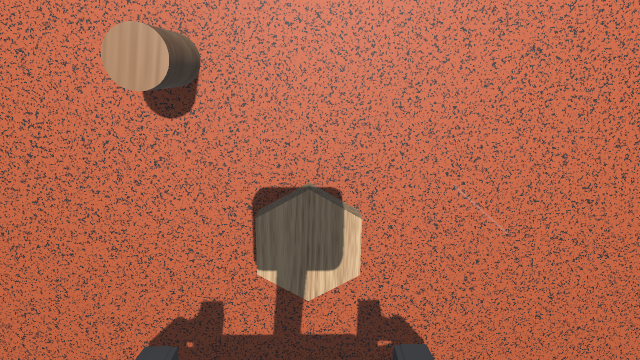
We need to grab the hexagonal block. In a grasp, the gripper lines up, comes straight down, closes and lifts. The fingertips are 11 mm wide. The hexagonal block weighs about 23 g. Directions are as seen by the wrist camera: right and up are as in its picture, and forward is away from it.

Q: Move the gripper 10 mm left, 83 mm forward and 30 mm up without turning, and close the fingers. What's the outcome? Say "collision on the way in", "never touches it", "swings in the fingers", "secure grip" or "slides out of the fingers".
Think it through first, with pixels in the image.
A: Open fingertips: [213, 240] and [348, 239]
Their height above the table: 5 mm
Way in: a finger hits the hexagonal block at [353, 237].
Answer: collision on the way in
